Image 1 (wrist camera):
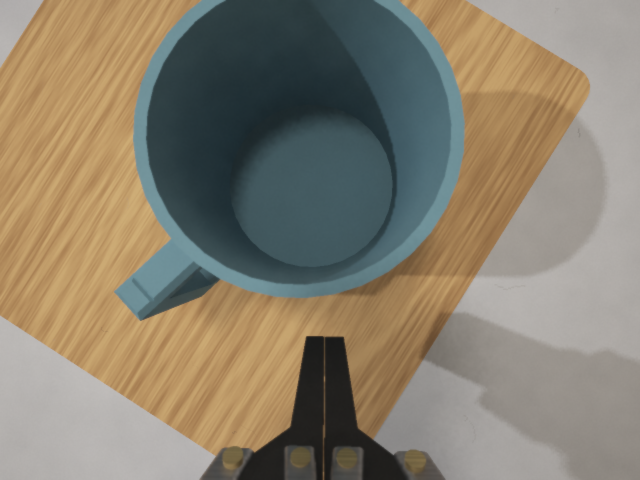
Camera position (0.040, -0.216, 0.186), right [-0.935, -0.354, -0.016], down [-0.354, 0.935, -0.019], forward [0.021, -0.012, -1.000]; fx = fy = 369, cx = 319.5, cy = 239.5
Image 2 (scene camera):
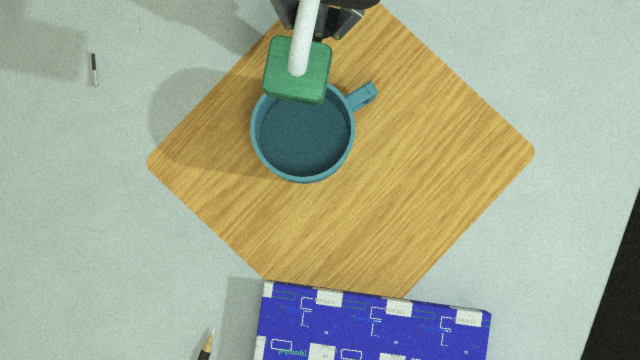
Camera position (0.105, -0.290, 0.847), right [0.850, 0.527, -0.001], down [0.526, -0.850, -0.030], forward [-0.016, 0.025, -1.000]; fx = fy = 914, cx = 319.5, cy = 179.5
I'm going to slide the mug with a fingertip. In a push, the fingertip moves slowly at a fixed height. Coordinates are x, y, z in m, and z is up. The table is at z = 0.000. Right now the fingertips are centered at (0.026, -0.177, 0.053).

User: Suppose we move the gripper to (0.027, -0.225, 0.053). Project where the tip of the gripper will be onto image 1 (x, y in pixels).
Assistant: (370, 238)

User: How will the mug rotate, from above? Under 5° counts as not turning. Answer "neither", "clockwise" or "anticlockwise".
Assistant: anticlockwise

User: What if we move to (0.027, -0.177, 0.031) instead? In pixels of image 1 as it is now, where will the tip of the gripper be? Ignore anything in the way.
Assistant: (322, 346)

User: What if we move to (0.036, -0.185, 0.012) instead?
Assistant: (310, 313)

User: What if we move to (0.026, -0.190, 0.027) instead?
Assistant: (335, 316)

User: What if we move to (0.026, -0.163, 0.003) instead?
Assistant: (314, 357)

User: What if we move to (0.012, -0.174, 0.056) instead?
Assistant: (359, 389)

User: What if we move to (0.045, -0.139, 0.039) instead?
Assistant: (246, 427)
